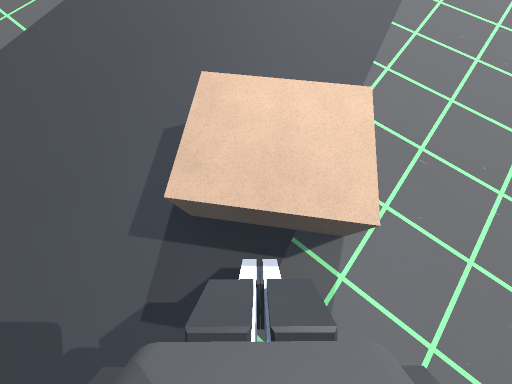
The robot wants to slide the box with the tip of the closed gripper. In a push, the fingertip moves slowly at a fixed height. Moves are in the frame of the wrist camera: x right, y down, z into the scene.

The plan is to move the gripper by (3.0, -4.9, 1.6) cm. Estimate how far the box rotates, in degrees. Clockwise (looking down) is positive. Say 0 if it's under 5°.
-22

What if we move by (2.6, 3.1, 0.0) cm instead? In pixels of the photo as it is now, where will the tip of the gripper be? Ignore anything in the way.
(305, 330)

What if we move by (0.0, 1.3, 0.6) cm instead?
(259, 294)
